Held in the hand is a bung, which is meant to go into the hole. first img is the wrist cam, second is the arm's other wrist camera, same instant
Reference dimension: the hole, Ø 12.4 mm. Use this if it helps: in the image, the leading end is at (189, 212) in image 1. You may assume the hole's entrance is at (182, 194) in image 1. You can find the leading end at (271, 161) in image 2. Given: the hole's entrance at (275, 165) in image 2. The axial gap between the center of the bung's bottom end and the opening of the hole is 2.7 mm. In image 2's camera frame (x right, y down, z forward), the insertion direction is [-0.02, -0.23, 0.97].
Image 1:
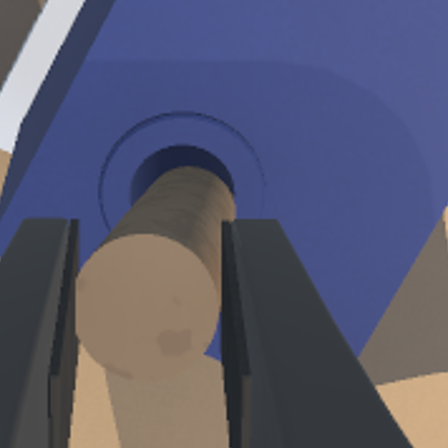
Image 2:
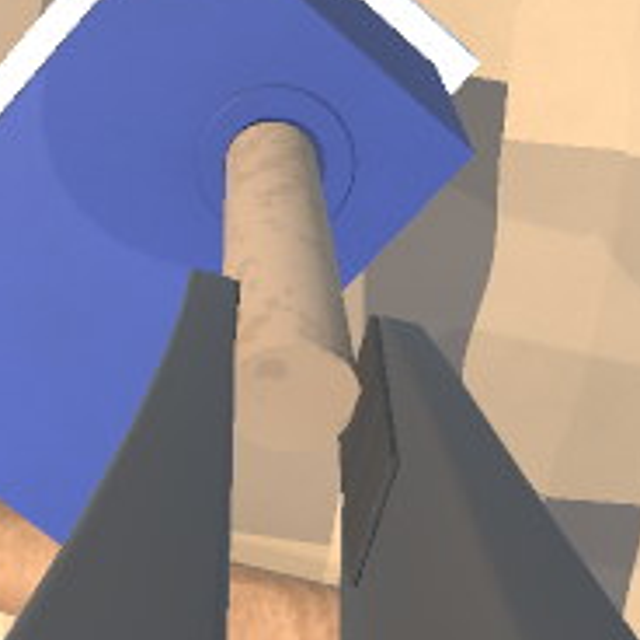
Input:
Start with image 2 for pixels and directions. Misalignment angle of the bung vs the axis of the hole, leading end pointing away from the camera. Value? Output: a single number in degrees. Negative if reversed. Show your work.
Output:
Leading end at (271, 161)
30 mm back along its center line: (283, 304)
If it were straight, that would be at (266, 248)
The difference has a component of 58.2 px further from the camera
At about 9.28 px/mm, that's 58.2 / 9.28 = 6.3 mm
Its tail end leans asin(6.3 / 30) = 12° that way, so its leading end points nearer to the camera
Answer: -12

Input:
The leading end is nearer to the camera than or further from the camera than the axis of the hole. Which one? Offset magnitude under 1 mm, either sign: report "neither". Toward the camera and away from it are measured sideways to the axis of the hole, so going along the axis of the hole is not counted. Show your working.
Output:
Image 2: leading end at (271, 161), hole at (275, 165)
Image 1: leading end at (189, 212), hole at (182, 194)
Let g be the gap along the axis, d the offset away from image 2's camera, and s the offset to the right in image 2
s ≈ -0.5 mm
In image 2 it looks -0.5 mm out along the axis: 0.29 g + 0.96 d + 0.01 s = -0.5
In image 1 it looks 2.1 mm out along the axis: 0.35 g - 0.92 d + 0.14 s = 2.1
Solving: g = 2.7 mm, d = -1.3 mm
Answer: nearer

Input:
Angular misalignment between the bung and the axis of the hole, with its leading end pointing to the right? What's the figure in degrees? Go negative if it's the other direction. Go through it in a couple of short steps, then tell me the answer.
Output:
Leading end at (271, 161)
30 mm back along its center line: (283, 304)
If it were straight, that would be at (266, 248)
The difference has a component of 19.9 px to the right
At about 9.93 px/mm, that's 19.9 / 9.93 = 2.0 mm
Its tail end leans asin(2.0 / 30) = 4° that way, so its leading end points to the left
Answer: -4
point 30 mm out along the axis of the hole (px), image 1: (187, 304)
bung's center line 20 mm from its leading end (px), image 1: (172, 247)
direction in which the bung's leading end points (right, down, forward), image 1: [0.09, -0.03, 1.00]
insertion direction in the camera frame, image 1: [-0.02, -0.22, 0.97]
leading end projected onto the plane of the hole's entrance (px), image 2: (271, 155)
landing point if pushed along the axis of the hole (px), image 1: (188, 204)

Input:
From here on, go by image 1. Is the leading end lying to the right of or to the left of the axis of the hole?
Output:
right

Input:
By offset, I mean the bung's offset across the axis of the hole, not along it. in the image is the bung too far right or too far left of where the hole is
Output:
too far right

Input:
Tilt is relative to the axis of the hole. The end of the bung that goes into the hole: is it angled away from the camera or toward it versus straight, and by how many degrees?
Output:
Away from the camera, 11°
